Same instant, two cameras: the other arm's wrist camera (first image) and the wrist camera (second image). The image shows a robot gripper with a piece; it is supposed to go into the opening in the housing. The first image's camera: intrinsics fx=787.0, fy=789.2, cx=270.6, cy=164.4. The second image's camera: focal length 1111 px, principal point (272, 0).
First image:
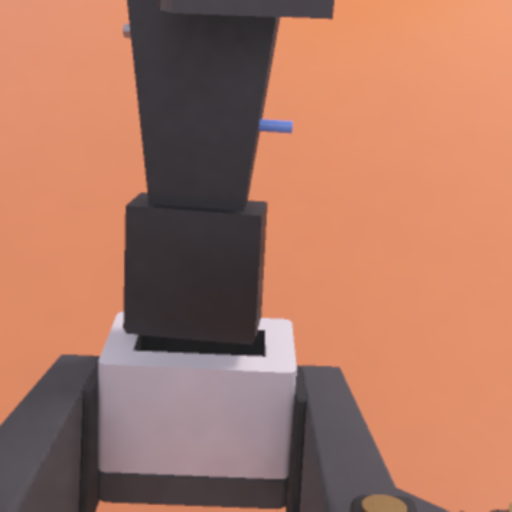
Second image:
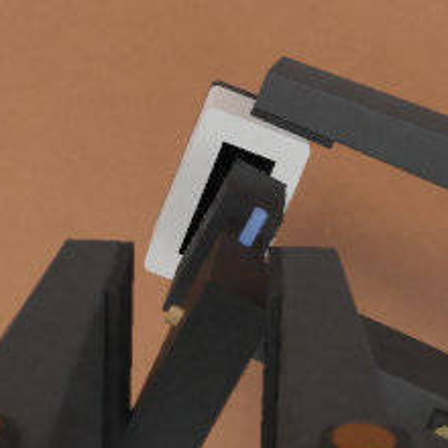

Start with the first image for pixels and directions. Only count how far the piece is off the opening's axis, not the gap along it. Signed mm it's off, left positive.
1.3 mm

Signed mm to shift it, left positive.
-1.3 mm

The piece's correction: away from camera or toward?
Away from the camera.

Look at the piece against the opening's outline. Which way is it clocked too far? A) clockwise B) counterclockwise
A

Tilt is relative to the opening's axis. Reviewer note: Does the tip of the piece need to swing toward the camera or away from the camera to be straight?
The tip needs to swing 3° away from the camera.

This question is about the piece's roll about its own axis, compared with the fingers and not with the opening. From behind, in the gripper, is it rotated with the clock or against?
with

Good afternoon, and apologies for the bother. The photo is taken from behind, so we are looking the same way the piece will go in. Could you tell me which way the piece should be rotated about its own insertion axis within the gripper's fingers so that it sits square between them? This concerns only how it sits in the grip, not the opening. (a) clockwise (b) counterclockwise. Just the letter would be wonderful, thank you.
b

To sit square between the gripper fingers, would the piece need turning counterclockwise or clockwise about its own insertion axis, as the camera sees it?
Counterclockwise
